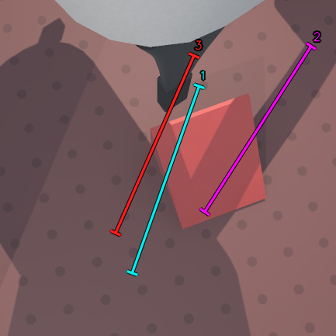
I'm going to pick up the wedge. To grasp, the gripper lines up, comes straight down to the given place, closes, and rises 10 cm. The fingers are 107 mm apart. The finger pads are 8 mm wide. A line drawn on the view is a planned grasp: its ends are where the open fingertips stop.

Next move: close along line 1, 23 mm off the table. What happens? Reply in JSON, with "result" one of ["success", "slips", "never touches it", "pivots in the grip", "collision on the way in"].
{"result": "slips"}
